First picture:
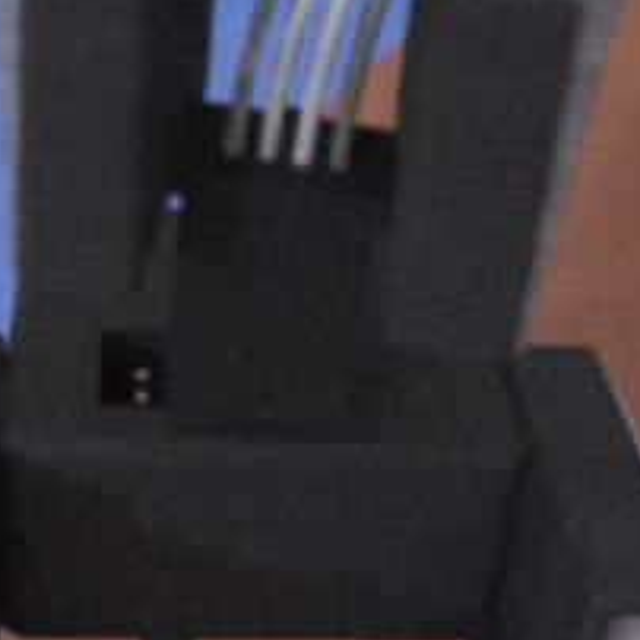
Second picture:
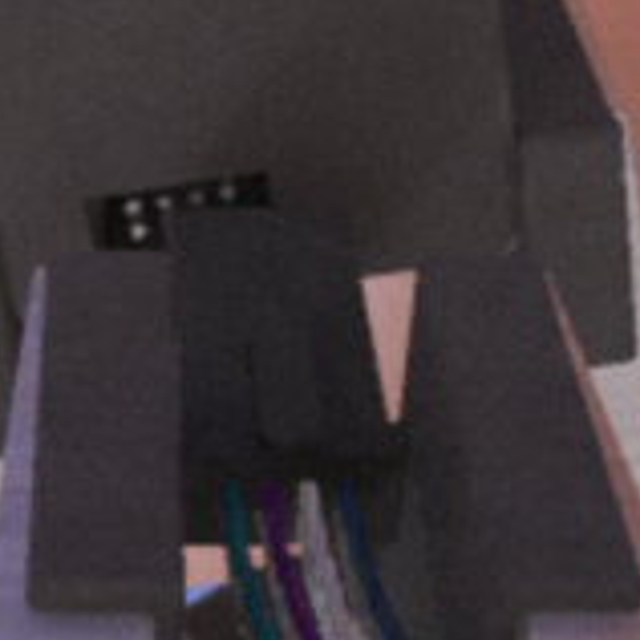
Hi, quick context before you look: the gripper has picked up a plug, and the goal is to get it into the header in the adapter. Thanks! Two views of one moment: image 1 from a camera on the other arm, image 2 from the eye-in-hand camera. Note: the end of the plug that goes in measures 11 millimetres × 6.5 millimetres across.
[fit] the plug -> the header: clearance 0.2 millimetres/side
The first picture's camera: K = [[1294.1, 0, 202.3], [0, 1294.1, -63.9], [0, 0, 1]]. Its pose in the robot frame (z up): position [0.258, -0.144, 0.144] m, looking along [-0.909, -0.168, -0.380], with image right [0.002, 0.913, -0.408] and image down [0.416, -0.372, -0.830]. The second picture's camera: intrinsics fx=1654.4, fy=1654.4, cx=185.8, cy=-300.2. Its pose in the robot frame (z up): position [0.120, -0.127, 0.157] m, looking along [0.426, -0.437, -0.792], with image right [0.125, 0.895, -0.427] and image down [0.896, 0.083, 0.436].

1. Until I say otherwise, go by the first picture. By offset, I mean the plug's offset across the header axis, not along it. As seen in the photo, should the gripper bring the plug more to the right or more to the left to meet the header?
It should bring it more to the left.
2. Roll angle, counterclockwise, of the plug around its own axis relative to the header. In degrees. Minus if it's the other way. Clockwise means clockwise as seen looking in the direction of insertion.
-12
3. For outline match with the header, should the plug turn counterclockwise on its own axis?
Yes
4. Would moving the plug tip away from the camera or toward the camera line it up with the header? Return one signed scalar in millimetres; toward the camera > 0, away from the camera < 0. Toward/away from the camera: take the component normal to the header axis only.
-1.2
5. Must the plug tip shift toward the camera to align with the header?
No
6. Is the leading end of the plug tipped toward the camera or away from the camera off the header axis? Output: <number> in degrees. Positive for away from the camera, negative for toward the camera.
3
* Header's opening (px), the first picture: (189, 367)
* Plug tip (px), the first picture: (257, 384)
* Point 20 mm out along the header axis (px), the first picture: (210, 98)
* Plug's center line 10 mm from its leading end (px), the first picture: (272, 260)
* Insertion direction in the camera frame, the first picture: [-0.07, 0.92, 0.40]
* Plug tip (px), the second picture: (255, 244)
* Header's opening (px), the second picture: (183, 228)
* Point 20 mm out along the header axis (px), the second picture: (197, 502)
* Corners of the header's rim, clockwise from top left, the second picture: (81, 199), (266, 170), (282, 257), (102, 285)
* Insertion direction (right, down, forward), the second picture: [-0.04, -0.41, 0.91]
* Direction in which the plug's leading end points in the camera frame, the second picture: [-0.05, -0.45, 0.89]
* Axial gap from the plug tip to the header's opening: 0.4 mm
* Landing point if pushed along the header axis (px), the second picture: (255, 239)
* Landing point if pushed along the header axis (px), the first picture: (257, 388)
